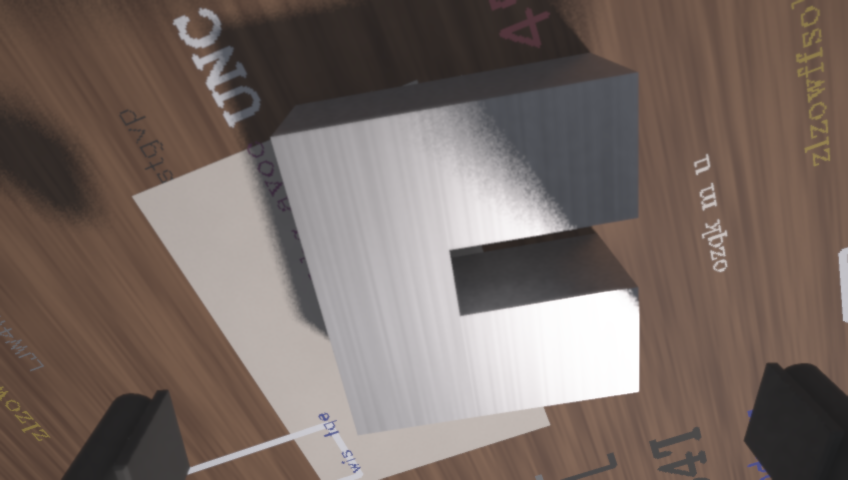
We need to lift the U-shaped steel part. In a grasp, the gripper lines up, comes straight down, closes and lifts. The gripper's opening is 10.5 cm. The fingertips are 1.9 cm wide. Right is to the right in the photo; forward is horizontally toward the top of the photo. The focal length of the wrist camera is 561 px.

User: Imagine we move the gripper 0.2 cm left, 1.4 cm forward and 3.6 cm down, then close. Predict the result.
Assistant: It's held firmly, and lifts cleanly.
